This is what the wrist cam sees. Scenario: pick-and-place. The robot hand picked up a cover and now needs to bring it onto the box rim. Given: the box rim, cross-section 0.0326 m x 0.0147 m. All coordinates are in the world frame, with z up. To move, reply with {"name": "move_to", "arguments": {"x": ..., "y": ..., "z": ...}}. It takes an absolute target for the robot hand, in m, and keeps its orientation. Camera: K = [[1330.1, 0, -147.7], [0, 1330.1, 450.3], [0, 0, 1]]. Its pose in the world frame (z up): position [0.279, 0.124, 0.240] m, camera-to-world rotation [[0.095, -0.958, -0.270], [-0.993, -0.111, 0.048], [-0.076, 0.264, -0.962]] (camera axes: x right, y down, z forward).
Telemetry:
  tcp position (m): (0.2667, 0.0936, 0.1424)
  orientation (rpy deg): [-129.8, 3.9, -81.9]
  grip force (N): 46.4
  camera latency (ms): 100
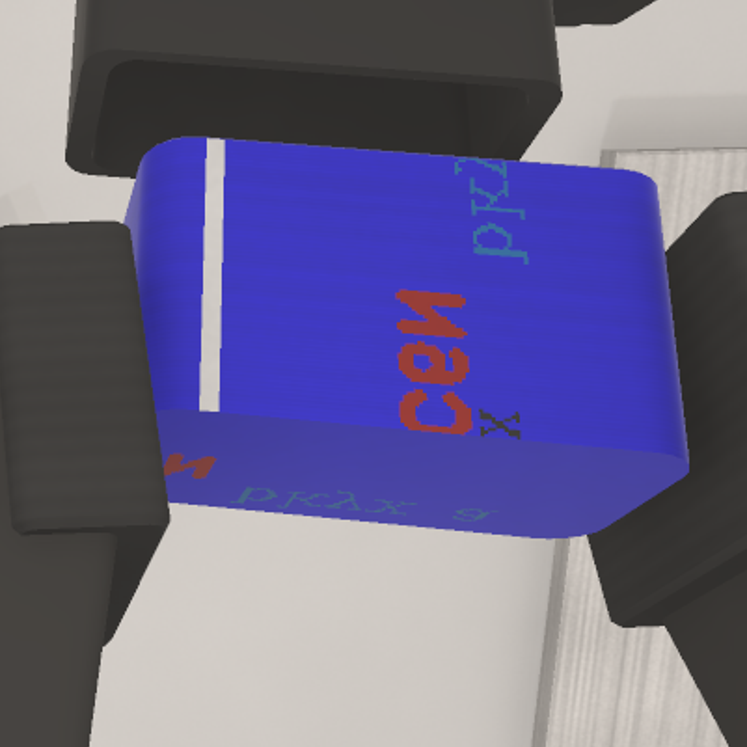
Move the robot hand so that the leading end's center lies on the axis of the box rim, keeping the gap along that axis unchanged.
{"name": "move_to", "arguments": {"x": 0.2691, "y": 0.1000, "z": 0.1454}}

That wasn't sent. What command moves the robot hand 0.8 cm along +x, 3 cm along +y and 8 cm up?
{"name": "move_to", "arguments": {"x": 0.2747, "y": 0.1236, "z": 0.2224}}

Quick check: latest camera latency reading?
100 ms
